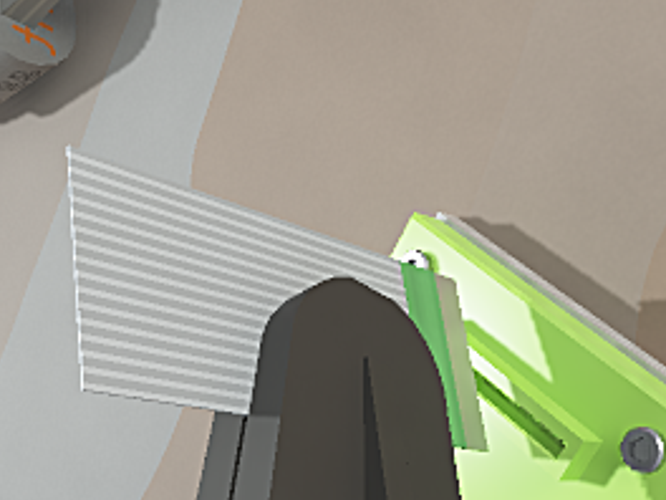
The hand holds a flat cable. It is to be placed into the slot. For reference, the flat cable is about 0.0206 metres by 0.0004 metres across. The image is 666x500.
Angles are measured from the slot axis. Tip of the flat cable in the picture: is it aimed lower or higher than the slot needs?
lower
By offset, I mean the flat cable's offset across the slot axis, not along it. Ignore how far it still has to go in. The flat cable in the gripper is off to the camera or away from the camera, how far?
Away from the camera, 1.0 mm.
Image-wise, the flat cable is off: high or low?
High
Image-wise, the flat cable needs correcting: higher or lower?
Lower
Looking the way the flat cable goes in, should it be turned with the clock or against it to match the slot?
Against it
